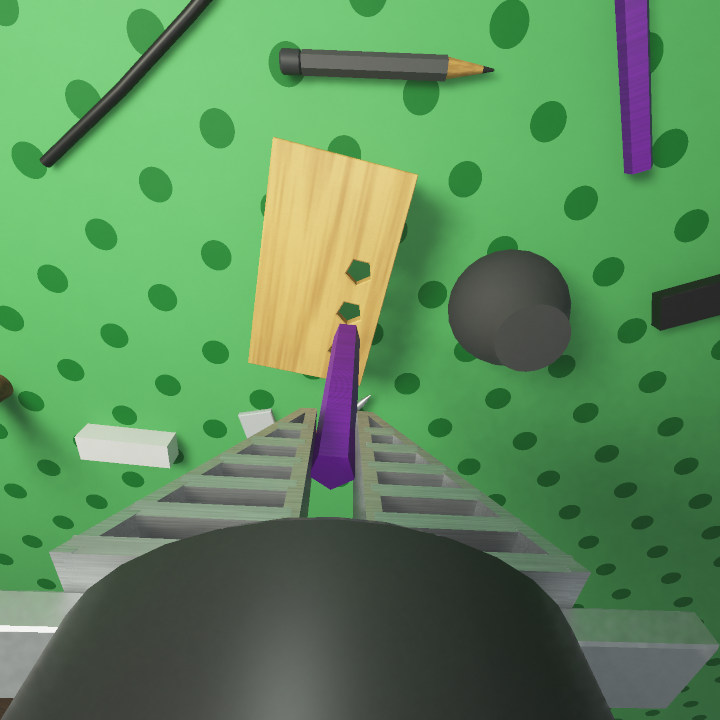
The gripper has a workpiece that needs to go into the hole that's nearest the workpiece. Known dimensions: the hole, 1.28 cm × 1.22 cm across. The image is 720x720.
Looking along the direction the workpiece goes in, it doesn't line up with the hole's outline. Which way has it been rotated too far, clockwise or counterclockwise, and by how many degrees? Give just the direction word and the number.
counterclockwise 8
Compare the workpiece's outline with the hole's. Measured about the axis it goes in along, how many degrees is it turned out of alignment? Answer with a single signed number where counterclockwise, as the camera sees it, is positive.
+8 degrees
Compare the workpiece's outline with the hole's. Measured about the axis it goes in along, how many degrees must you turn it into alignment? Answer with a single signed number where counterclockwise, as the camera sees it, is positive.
-8 degrees
